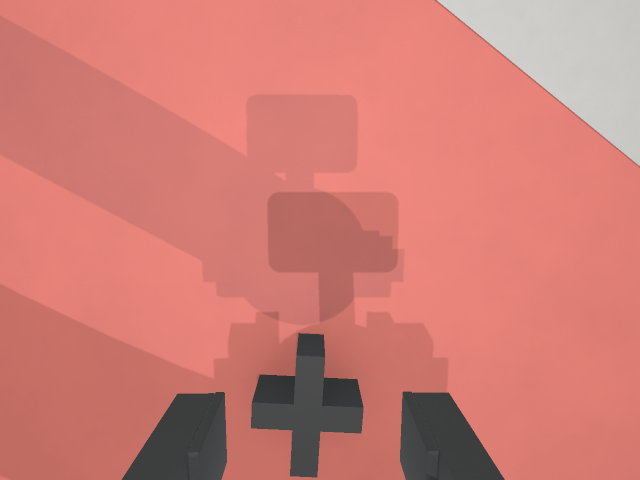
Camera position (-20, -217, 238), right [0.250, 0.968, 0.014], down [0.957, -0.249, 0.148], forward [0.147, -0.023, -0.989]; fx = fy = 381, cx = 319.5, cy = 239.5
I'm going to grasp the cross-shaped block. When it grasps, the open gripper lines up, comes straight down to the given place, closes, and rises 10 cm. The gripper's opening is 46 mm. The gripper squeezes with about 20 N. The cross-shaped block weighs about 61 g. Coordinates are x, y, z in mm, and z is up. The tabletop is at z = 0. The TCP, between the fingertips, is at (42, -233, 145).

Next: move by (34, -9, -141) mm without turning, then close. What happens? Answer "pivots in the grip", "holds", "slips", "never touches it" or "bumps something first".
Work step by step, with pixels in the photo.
Open fingertips: (278, 338) and (350, 338)
Their height above the table: 4 mm
Way in: clear.
The fingers overlap it by 28 mm from their tips.
Width at the pads: 16 mm
Once gripped, the pads press on it head-on.
Weight: about 61 g
Center of mass: (307, 402), 35 mm horizontally from the middle of where it's gripped
The pads can hold that.
Answer: holds

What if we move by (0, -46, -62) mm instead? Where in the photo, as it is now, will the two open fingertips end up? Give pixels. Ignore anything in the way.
(156, 360) and (264, 359)

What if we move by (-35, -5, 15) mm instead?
(138, 329) and (356, 329)

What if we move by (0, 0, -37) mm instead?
(249, 361) and (377, 361)
